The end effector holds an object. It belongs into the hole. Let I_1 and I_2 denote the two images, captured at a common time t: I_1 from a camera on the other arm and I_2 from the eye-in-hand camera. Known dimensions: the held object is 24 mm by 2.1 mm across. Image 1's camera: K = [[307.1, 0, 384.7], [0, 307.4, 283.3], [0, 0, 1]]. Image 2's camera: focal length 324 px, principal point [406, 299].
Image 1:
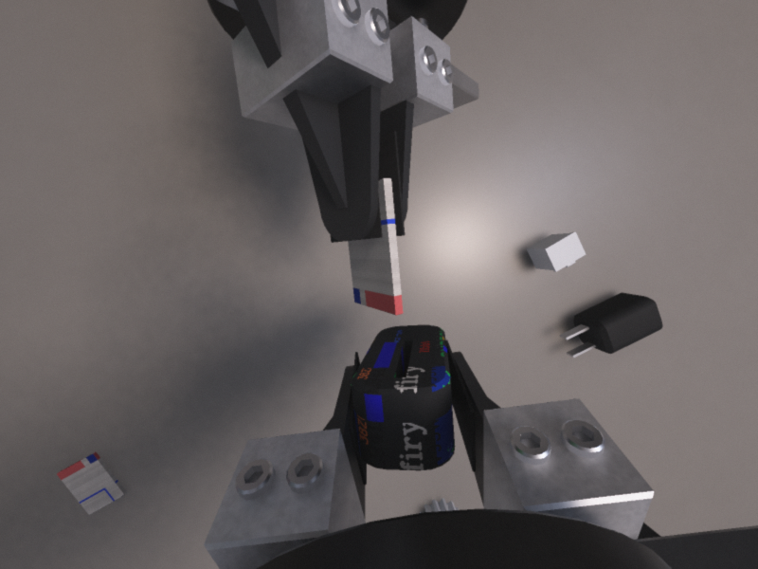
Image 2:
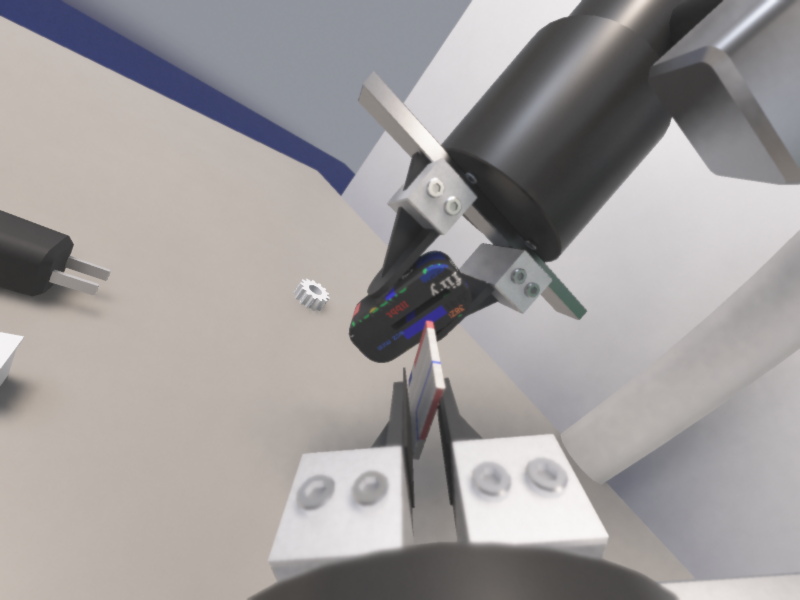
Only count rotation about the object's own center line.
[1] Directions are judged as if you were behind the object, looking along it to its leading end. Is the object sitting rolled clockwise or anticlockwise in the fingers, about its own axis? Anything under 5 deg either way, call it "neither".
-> Clockwise
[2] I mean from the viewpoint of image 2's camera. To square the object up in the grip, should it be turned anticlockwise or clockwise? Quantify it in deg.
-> Anticlockwise, 19 deg
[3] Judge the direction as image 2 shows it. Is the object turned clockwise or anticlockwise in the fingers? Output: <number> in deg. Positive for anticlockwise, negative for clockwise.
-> -19
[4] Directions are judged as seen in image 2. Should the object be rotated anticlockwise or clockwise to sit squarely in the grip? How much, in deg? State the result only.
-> Anticlockwise, 19 deg
